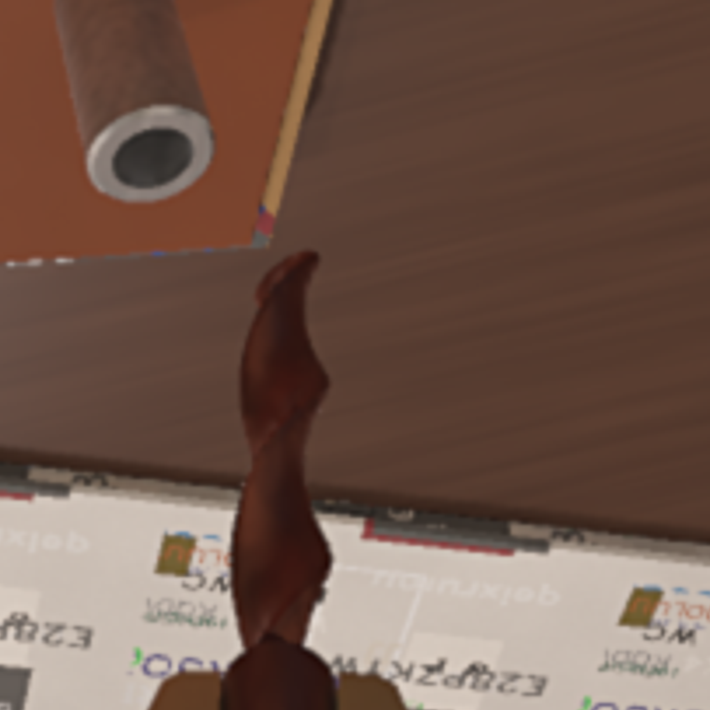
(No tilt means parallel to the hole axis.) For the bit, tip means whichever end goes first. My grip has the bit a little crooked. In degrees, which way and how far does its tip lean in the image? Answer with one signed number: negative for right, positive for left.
-12°

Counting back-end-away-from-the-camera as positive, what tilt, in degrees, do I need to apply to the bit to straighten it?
19 degrees

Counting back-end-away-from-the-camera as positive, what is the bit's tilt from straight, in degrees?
-19 degrees

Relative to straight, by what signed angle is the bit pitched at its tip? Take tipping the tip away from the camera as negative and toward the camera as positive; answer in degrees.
-19°

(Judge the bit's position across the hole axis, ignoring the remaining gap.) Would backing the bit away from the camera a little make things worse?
No

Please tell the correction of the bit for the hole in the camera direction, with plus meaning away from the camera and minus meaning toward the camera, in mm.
+1.1 mm

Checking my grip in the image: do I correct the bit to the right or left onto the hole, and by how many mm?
Left, 7.0 mm

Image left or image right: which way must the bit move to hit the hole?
Image left
